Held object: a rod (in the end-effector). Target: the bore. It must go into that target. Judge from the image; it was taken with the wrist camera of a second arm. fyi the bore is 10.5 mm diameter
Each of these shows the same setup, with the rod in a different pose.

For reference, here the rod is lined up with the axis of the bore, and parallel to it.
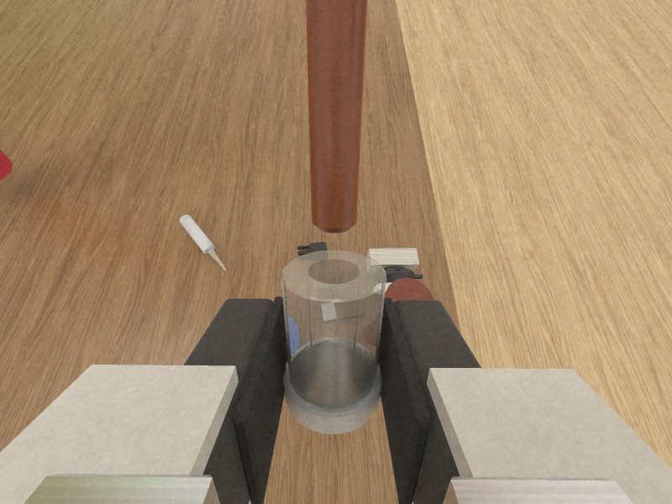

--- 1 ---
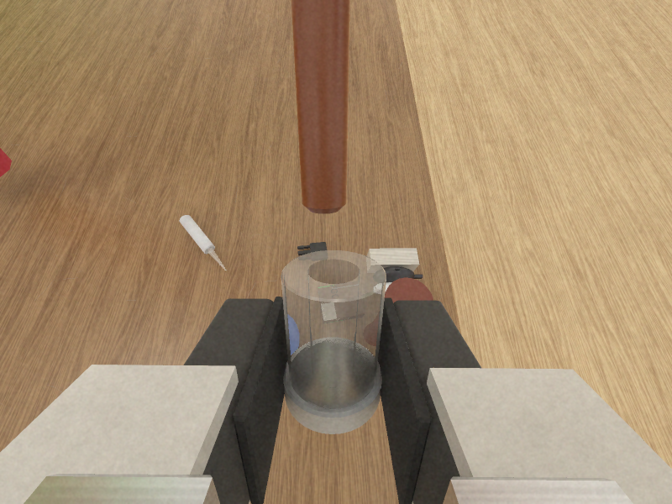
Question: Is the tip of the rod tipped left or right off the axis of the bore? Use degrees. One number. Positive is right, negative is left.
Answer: +1
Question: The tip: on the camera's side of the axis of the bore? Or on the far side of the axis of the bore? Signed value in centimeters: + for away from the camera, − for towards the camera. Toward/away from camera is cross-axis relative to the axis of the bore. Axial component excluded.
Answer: +0.34
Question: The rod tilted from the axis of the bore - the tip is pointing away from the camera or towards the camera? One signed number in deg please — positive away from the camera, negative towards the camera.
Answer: +1
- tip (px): [324, 209]
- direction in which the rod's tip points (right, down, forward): [0.00, 0.90, 0.44]
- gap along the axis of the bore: 1.17 cm

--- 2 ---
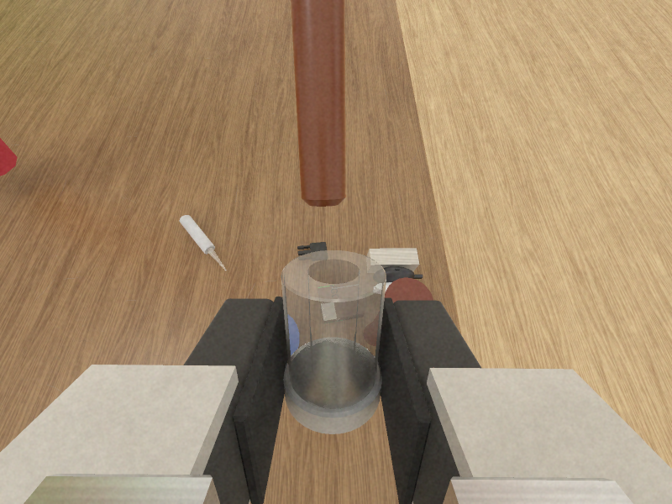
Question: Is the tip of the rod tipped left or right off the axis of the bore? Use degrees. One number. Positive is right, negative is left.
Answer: +1
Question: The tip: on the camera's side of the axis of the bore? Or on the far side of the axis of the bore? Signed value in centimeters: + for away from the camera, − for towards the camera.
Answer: +0.32
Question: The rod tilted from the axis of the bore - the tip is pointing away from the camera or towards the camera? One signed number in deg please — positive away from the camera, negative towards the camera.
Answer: -8
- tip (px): [323, 204]
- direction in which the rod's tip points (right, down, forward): [0.02, 0.95, 0.30]
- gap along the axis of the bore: 1.27 cm

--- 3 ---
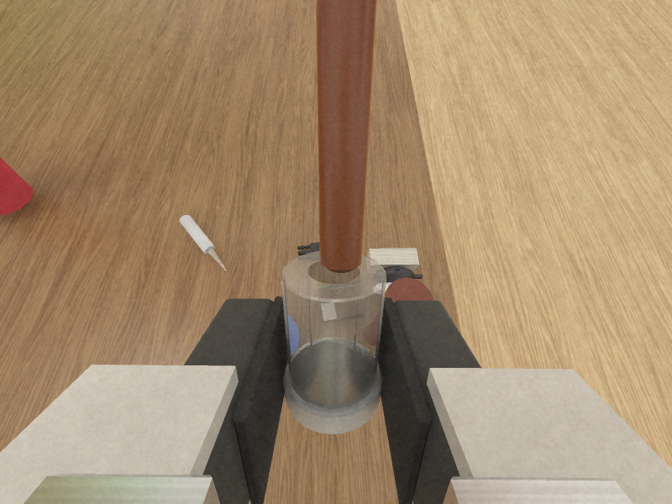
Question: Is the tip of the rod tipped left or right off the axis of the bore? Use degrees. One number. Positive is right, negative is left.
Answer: 0
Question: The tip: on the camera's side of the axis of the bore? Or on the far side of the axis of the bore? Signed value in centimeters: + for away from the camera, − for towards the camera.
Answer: +0.10
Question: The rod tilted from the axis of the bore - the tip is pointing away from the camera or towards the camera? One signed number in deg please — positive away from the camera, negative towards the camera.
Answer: 0
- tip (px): [340, 266]
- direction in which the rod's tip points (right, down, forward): [-0.01, 0.90, 0.43]
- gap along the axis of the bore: 0.05 cm

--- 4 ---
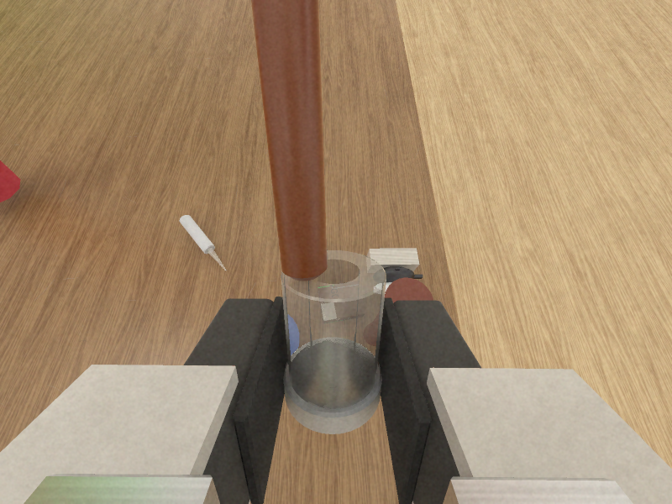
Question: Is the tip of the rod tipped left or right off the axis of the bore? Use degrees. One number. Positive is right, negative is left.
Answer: +2
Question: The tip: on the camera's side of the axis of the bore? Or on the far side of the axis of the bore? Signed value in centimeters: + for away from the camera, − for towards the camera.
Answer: -0.30
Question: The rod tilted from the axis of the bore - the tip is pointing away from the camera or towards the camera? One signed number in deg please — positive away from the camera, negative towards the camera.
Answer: 0
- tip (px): [305, 273]
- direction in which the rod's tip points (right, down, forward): [0.02, 0.90, 0.43]
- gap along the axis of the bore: 0.12 cm

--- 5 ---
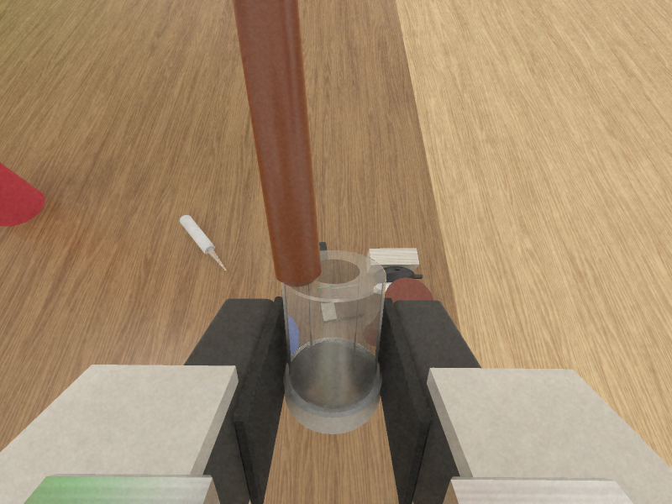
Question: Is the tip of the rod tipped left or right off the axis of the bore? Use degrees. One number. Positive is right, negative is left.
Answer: +4
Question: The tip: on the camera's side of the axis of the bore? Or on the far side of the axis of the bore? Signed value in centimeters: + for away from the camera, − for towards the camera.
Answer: -0.40
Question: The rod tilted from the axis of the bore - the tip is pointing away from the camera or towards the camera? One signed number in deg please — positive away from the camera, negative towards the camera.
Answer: -4
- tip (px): [299, 279]
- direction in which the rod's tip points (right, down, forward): [0.06, 0.92, 0.38]
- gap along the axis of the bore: 0.04 cm
